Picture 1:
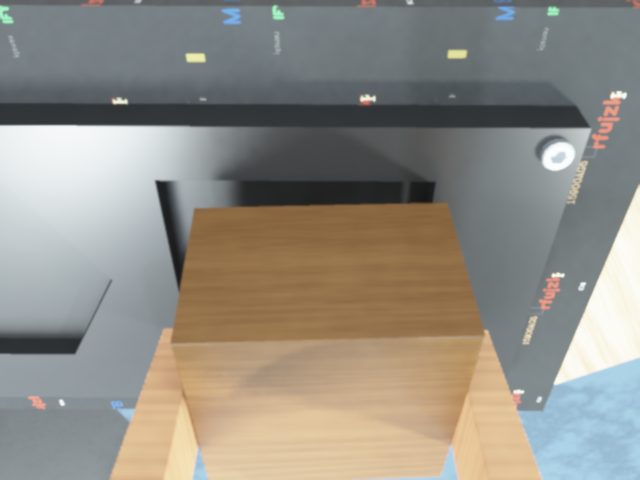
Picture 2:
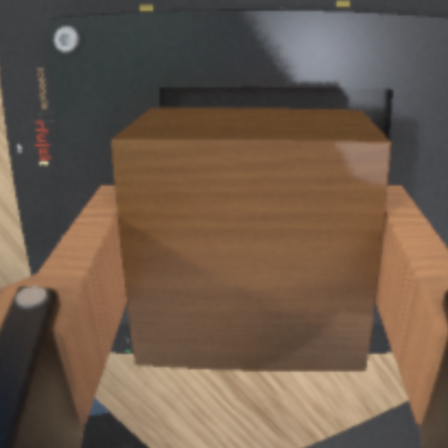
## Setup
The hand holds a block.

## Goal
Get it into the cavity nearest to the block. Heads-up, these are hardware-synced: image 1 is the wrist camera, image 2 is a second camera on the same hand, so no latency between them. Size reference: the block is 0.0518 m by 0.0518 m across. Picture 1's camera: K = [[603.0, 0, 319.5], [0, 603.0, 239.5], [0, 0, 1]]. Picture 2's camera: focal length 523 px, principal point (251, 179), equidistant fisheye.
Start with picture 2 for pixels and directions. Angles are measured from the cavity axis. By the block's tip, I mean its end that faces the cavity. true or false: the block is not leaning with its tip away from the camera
false

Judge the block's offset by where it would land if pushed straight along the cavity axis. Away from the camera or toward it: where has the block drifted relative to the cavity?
Away from it

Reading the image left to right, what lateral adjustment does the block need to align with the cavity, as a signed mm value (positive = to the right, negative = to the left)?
+5.6 mm

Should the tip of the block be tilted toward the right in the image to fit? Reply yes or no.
no

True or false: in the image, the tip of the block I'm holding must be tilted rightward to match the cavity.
False
